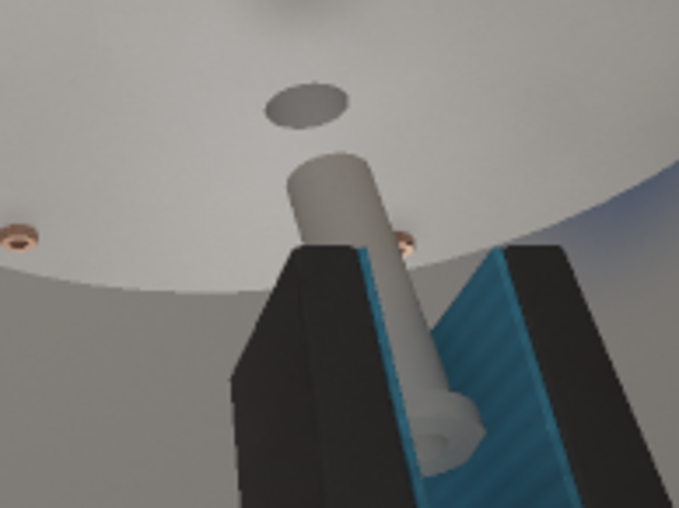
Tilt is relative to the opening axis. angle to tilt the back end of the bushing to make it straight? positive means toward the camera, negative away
-7°
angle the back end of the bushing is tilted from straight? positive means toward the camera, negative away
+7°
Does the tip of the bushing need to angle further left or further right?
Further right
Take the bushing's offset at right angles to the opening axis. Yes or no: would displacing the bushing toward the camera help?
No
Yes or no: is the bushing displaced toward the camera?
Yes
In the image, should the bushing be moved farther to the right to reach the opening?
No
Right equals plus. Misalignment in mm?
0.7 mm
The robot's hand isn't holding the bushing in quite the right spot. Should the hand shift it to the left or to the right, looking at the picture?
It should shift it to the left.
